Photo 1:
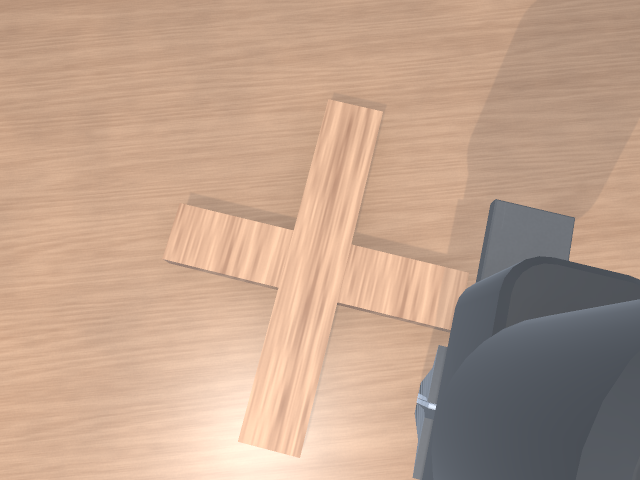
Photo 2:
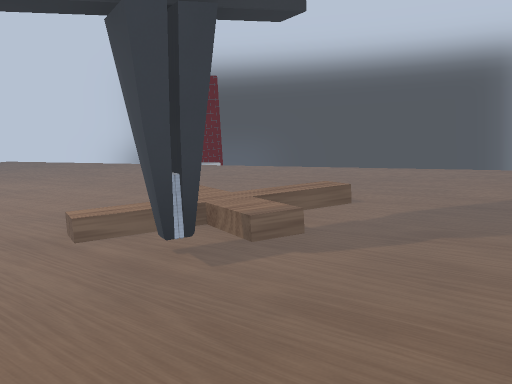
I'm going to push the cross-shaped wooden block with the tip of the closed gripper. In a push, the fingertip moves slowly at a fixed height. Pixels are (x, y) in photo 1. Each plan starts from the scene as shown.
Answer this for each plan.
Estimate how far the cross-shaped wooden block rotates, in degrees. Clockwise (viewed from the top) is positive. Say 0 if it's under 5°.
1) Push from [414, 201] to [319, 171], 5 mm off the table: -18
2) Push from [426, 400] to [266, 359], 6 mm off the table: 18
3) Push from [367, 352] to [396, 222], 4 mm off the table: -33
